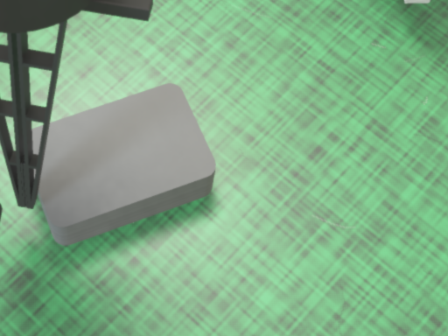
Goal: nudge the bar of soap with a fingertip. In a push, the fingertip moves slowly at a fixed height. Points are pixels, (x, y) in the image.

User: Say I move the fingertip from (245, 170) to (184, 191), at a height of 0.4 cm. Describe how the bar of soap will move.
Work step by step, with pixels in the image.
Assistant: In the image, it goes mostly left.
The center of mass is at (118, 163). Projected to the push's height, it's at (118, 170).
The push's line passes below the center of mass.
Pushing left, below the center of mass, turns it clockwise.
Answer: It slides, and turns clockwise by about 10° (seen from above).
